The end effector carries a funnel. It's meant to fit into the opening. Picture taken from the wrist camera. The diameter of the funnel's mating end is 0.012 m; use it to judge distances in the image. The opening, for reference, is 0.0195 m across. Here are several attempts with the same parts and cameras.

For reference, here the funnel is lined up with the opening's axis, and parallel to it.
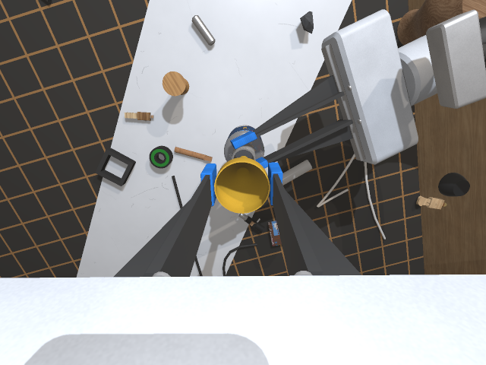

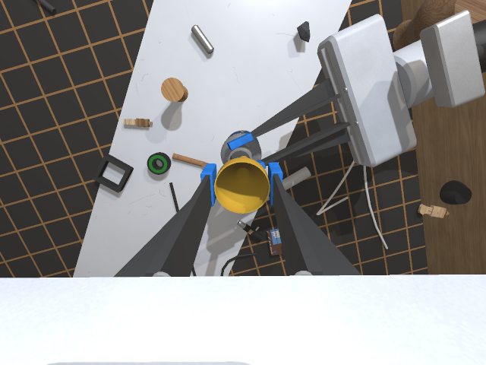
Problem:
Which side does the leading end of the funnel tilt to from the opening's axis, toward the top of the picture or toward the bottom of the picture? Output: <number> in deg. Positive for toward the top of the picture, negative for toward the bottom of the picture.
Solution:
3.4

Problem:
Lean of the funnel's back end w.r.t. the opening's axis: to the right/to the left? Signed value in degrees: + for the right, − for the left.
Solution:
0.3

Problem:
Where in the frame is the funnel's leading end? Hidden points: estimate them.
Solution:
[243, 160]

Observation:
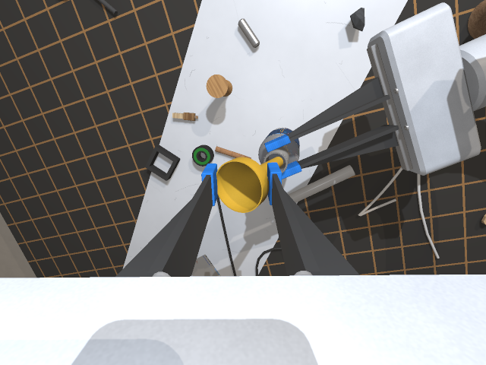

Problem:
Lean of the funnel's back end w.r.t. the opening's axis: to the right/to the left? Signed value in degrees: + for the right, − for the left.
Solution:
-16.5

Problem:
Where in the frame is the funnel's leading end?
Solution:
[278, 161]

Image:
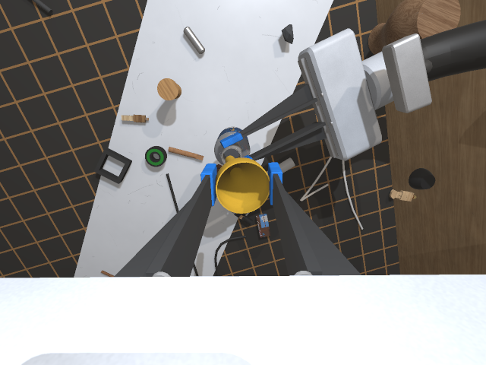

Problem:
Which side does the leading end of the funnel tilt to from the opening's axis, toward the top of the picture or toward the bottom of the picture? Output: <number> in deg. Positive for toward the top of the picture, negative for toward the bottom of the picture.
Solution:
0.3

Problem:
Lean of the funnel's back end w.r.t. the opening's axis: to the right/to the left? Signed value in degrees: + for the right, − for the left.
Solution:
8.4

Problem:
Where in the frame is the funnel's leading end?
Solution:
[230, 160]
